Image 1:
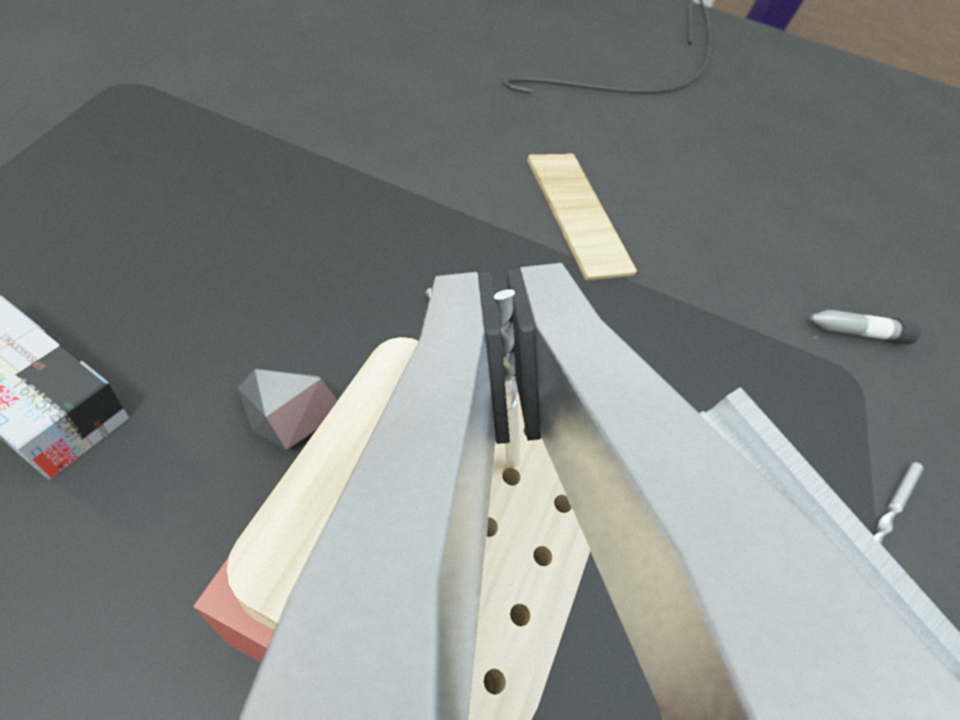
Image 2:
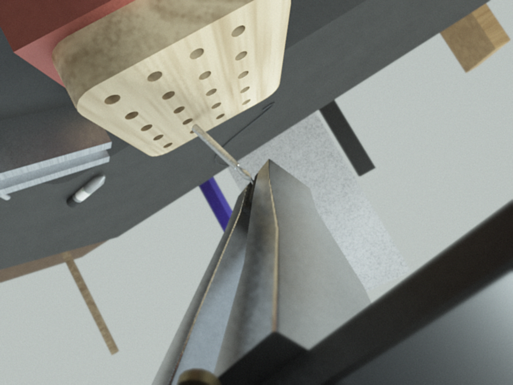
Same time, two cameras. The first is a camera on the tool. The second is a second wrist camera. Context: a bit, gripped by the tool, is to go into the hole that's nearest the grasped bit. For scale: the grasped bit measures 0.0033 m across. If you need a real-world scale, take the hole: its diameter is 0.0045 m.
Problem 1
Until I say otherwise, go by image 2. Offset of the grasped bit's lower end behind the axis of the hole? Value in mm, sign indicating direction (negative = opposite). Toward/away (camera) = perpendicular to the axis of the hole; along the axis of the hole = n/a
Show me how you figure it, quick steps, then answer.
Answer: Image 2: leading end at [194, 126], hole at [187, 121]
Image 1: leading end at [513, 462], hole at [511, 476]
Let g be the gap along the axis, d the offset away from image 2's camera, and s the offset to the right in image 2
s ≈ 1.3 mm
In image 2 it looks 3.0 mm out along the axis: 0.93 g + 0.37 d = 3.0
In image 1 it looks 2.9 mm out along the axis: 0.45 g + 0.89 d - 0.11 s = 2.9
Solving: g = 2.3 mm, d = 2.2 mm
=> 2.2

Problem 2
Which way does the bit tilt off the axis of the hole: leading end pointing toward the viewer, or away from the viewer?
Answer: away

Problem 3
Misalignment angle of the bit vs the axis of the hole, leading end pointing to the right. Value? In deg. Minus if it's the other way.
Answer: -17
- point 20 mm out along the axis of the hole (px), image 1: [536, 440]
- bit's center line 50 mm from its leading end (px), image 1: [505, 320]
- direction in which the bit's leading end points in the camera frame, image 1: [0.07, 0.61, 0.79]
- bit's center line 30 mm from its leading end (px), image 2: [245, 175]
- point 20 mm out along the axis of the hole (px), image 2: [210, 163]
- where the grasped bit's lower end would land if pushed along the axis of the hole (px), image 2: [191, 121]
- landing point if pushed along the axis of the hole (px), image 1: [510, 466]

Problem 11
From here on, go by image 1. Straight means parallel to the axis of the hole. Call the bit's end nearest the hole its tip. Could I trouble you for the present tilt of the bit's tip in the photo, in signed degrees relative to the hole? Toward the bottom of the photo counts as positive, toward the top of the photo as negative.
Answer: +5°
